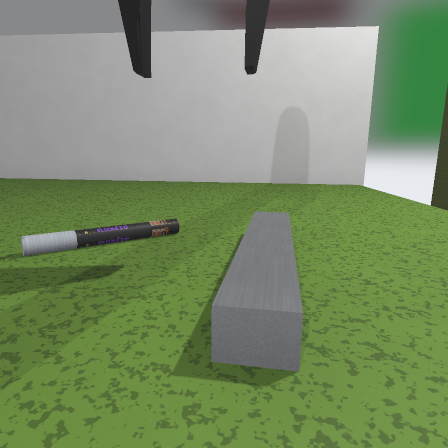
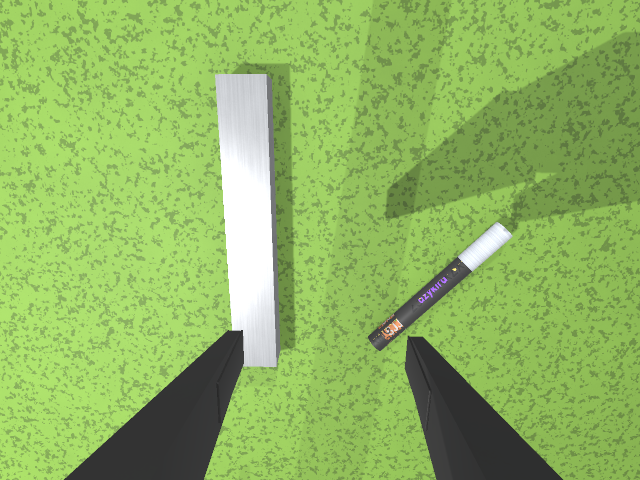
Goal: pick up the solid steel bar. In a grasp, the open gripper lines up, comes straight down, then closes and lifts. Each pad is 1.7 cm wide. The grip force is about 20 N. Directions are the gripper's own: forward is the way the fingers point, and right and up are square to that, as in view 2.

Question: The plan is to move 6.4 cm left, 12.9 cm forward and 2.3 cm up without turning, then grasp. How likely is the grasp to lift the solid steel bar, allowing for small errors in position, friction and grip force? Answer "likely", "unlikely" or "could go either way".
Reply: likely

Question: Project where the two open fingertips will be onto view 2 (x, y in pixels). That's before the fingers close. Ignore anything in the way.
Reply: [198, 231] and [295, 233]

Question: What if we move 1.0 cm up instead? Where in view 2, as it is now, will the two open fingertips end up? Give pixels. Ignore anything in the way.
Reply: [243, 328] and [407, 333]

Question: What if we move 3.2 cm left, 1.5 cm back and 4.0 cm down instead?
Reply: [169, 439] and [334, 445]

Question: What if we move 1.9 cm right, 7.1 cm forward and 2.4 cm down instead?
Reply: [297, 323] and [411, 327]

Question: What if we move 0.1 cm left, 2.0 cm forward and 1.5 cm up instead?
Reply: [250, 299] and [399, 304]

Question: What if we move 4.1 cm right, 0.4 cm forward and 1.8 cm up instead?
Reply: [332, 311] and [497, 317]

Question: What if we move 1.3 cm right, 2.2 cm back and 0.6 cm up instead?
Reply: [262, 363] and [449, 369]

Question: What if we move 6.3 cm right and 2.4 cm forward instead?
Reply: [372, 326] and [517, 331]
